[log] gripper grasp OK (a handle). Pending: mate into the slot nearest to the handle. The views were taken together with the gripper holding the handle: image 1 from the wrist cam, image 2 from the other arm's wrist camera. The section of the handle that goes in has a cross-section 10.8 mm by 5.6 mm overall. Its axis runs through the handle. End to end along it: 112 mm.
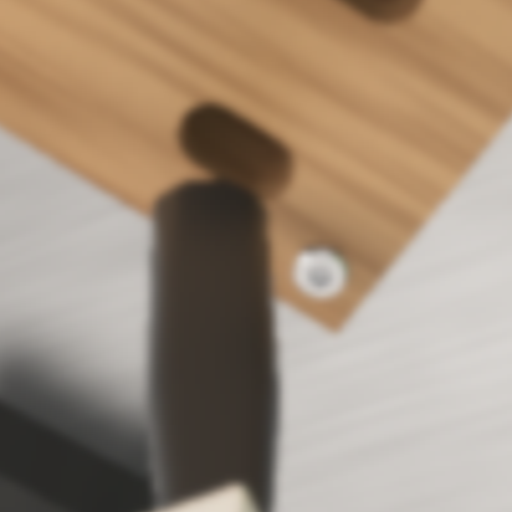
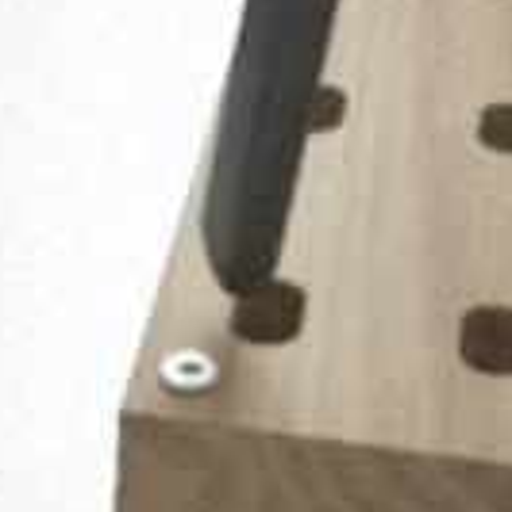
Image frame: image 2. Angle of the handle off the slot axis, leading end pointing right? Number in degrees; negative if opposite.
-5.4
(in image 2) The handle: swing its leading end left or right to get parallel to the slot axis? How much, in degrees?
5.4° right
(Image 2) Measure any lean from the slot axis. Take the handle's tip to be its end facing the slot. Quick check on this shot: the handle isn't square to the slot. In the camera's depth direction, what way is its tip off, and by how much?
Away from the camera, 6.6°
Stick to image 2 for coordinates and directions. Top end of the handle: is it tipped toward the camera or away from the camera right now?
toward
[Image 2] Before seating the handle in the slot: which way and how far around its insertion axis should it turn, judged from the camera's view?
clockwise 29.6°
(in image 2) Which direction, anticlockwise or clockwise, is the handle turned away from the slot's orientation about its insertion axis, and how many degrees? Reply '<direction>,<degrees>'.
anticlockwise,29.6
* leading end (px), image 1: (209, 196)
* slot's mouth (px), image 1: (236, 152)
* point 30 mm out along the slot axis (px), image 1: (190, 321)
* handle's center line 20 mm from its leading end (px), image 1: (211, 302)
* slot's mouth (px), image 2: (268, 311)
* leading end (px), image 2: (231, 276)
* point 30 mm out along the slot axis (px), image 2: (297, 18)
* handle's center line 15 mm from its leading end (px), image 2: (258, 146)
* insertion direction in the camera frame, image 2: [0.01, 0.81, 0.59]
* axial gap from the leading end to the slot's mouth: 3.1 mm
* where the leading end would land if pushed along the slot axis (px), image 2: (229, 304)
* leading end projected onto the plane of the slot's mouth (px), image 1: (213, 180)
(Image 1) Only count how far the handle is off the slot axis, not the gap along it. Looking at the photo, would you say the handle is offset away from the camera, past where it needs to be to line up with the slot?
Yes
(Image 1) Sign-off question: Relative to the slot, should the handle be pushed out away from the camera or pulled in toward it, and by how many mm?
In toward the camera, 3.5 mm
